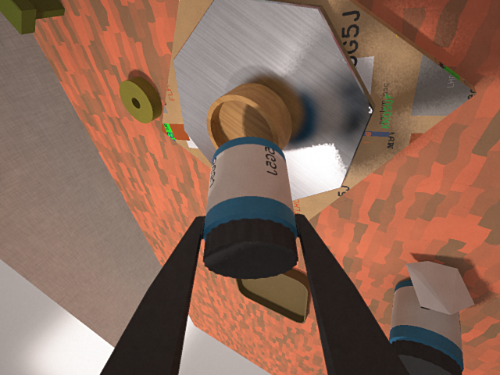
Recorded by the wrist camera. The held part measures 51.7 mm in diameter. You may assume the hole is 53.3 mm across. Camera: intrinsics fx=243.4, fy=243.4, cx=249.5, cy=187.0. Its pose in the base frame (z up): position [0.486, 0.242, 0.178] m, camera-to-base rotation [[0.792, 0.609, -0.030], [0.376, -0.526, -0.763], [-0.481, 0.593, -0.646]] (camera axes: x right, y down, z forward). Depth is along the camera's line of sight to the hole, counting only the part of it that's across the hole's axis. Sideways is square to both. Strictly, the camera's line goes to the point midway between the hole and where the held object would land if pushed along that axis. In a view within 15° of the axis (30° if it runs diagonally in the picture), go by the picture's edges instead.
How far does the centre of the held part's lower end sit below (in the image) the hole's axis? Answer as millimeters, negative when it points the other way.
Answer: 18
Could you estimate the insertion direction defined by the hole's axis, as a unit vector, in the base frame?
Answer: [0.00, 0.00, -1.00]
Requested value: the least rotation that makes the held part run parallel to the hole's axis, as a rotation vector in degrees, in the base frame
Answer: [5, -30, 0]
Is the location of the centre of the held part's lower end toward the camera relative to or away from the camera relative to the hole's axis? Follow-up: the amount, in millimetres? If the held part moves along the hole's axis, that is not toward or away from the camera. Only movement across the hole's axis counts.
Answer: 0 mm
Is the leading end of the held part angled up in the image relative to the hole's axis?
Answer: yes
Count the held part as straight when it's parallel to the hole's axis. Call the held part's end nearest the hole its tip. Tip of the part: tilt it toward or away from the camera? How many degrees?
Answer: Toward, 11.9°
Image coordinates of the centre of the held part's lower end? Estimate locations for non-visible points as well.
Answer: [248, 163]
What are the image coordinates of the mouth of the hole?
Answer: [240, 136]
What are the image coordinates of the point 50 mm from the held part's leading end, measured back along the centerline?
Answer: [250, 225]
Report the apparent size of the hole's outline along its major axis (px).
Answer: 74 px
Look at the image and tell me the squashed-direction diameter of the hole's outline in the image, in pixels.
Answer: 54 px
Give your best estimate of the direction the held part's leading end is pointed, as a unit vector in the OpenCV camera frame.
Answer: [-0.02, -0.77, 0.63]
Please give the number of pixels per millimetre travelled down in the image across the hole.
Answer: 1.4
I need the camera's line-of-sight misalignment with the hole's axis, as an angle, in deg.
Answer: 42.7°
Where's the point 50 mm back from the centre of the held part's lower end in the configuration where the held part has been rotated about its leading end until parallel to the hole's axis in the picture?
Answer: [206, 209]
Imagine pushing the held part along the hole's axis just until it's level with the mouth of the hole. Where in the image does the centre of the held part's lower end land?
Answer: [257, 154]
